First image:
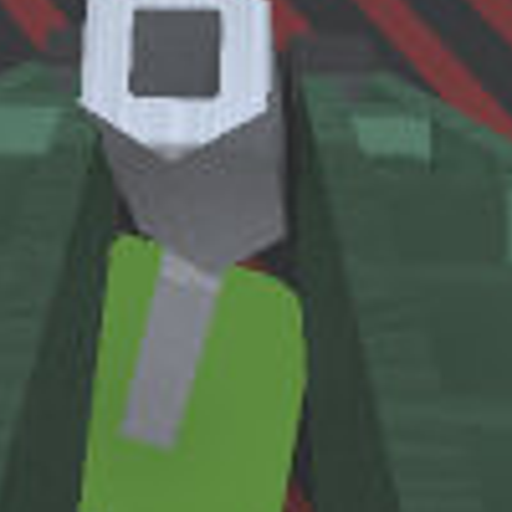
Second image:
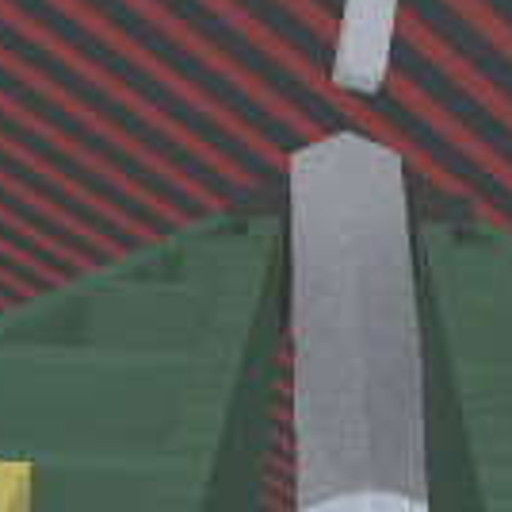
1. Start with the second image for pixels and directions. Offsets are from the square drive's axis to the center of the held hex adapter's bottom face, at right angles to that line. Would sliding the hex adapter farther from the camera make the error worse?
No
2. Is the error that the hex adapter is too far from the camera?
No
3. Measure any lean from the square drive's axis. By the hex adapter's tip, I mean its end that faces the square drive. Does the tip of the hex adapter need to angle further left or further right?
Further right
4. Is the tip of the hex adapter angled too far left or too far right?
Too far left
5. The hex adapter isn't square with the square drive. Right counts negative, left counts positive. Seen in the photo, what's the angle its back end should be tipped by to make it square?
9°
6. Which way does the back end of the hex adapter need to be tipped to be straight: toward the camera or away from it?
The back end needs to be tipped away from the camera.
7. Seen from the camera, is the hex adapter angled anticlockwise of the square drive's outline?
Yes
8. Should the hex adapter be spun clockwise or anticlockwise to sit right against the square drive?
clockwise
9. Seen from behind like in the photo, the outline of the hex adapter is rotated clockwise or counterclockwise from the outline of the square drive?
counterclockwise
